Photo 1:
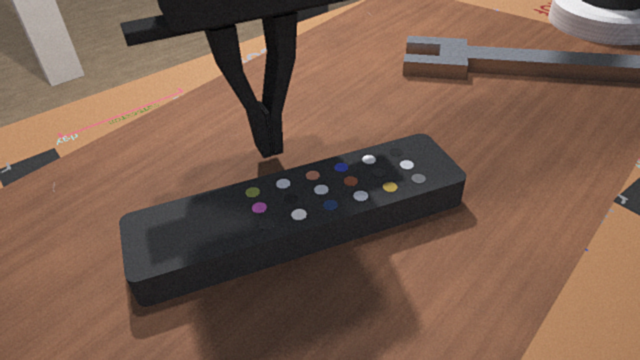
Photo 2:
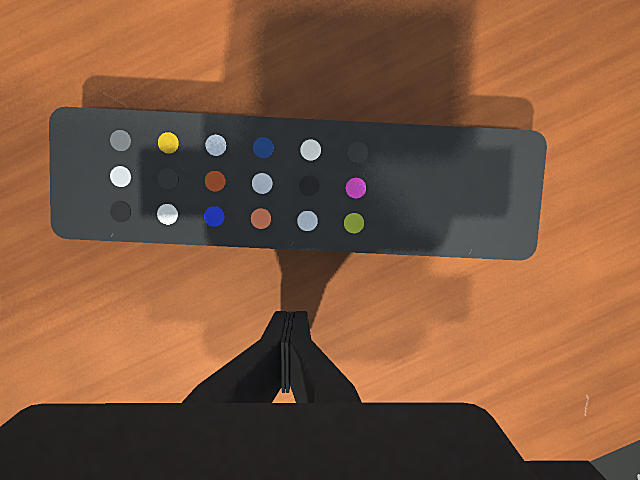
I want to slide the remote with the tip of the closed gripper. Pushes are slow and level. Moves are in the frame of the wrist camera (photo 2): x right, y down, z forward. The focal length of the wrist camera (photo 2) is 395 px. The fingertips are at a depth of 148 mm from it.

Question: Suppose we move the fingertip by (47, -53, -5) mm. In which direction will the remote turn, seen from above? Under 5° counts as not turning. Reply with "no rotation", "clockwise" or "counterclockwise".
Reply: counterclockwise

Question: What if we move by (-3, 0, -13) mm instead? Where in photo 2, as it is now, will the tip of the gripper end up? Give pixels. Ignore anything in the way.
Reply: (280, 341)

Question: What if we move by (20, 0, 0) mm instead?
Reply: (344, 332)
